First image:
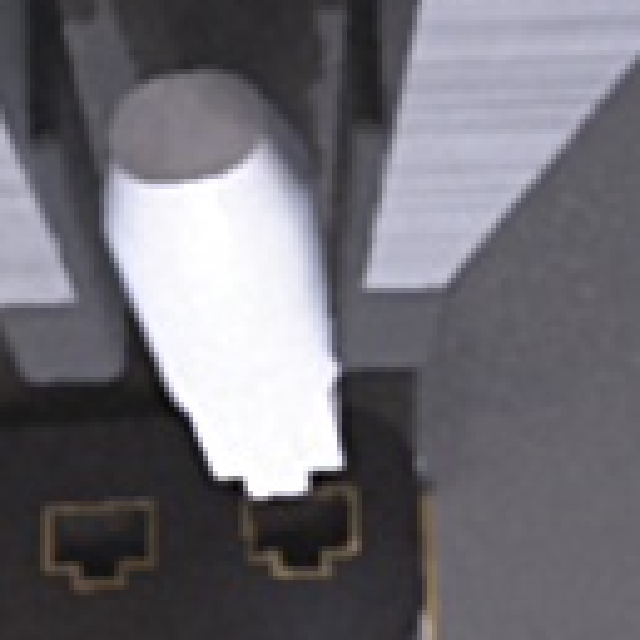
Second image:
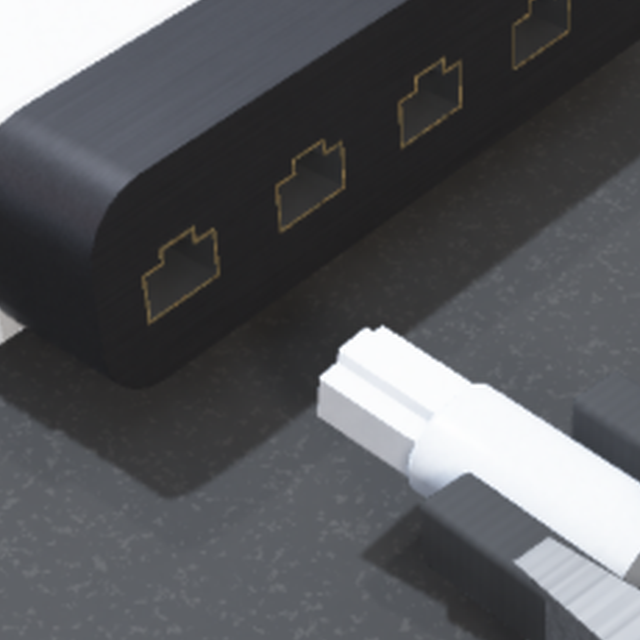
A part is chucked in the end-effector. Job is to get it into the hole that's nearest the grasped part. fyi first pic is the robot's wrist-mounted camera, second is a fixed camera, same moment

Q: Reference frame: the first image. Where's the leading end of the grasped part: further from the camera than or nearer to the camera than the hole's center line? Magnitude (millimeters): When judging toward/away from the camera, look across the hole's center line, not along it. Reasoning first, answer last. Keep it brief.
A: The first image: leading end at [278, 440], hole at [300, 523]
The second image: leading end at [348, 370], hole at [181, 275]
Let g be the gap along the axis, d the offset away from the first image's camera, and s the offset to the right in the first image
s ≈ 0.1 mm
In the first image it looks 8.2 mm out along the axis: 0.29 g + 0.96 d = 8.2
In the second image it looks 22.9 mm out along the axis: 0.8 g + 0.54 d - 0.27 s = 22.9
Solving: g = 28.8 mm, d = -0.1 mm
=> nearer, 0.1 mm
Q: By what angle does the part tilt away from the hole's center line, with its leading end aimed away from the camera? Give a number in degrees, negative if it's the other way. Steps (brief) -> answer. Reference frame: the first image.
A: If it were straight, the part would be seen about 20° from end-on
It's seen about 29° from end-on
Its rear end leans 29 - 20 = 9° further from the camera, so its leading end points nearer to the camera
=> -9
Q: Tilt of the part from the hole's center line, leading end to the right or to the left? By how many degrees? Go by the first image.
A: 0°
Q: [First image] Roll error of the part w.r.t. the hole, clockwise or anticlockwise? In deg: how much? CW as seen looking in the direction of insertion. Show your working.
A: Across its leading end, its midline runs from [218, 445] to [338, 435]
Matched to the hole, that would run from [218, 445] to [338, 435]
So it's rolled about 0°
=> 0°
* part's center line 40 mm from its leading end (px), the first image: [197, 166]
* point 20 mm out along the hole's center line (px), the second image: [296, 340]
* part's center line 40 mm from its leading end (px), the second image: [617, 547]
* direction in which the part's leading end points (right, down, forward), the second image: [-0.76, -0.52, 0.39]
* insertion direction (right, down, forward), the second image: [-0.73, -0.44, 0.52]
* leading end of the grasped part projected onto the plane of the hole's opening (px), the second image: [180, 275]
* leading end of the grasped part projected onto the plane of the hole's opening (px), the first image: [301, 524]
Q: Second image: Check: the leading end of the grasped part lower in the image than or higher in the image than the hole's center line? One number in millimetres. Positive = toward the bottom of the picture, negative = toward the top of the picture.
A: 0.0
